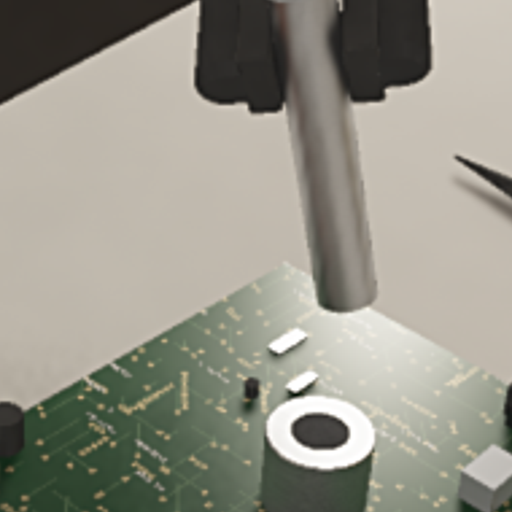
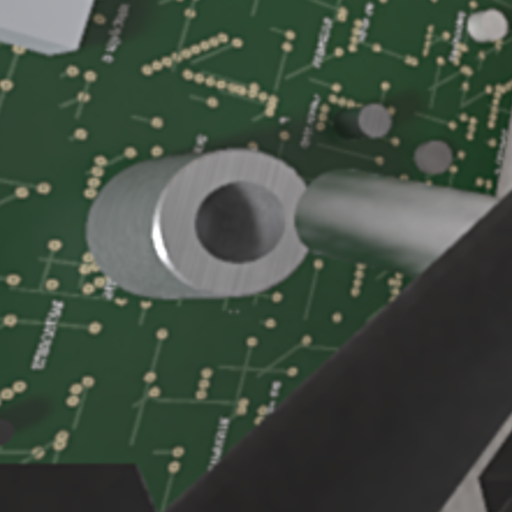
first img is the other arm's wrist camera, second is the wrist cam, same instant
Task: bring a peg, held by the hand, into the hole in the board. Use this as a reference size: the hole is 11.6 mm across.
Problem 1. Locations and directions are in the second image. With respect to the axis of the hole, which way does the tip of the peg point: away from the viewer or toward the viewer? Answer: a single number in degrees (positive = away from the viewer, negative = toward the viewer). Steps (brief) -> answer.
Tip at (338, 212)
10 mm back along its center line: (398, 225)
If it were straight, that would be at (393, 208)
The difference has a component of 5.6 px away from the viewer
At about 7.91 px/mm, that's 5.6 / 7.91 = 0.7 mm
Its back end leans asin(0.7 / 10) = 4° that way, so its tip points toward the viewer
So: -4
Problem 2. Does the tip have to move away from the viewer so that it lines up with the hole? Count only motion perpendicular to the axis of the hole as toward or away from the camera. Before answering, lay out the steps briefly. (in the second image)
The second image: tip at (338, 212), hole at (241, 222)
The first image: tip at (347, 295), hole at (320, 431)
Let g be the gap along the axis, d the offset away from the second image's camera, and s the offset downward in the second image
s ≈ -0.4 mm
In the second image it looks 9.6 mm out along the axis: 0.49 g + 0.87 d = 9.6
In the first image it looks 24.2 mm out along the axis: 0.77 g - 0.6 d + 0.22 s = 24.2
Solving: g = 27.9 mm, d = -4.7 mm
So: Yes
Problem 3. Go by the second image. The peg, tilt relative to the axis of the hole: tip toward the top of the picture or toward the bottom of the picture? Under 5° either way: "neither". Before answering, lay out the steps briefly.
Tip at (338, 212)
10 mm back along its center line: (398, 225)
If it were straight, that would be at (393, 208)
The difference has a component of 17.0 px toward the bottom of the picture
At about 8.25 px/mm, that's 17.0 / 8.25 = 2.1 mm
Its back end leans asin(2.1 / 10) = 12° that way, so its tip points toward the top of the picture
So: Up
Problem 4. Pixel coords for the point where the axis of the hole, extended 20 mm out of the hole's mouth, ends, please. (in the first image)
(330, 344)
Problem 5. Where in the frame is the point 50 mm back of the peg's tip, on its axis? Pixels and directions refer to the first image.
(308, 34)
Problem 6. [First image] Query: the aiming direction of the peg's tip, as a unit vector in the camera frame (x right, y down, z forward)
[0.15, 0.85, 0.51]
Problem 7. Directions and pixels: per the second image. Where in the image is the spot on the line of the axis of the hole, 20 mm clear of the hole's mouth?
(336, 215)
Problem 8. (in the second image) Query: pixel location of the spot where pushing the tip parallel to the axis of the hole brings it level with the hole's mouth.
(202, 222)
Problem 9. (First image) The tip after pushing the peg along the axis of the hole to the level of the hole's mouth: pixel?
(333, 417)
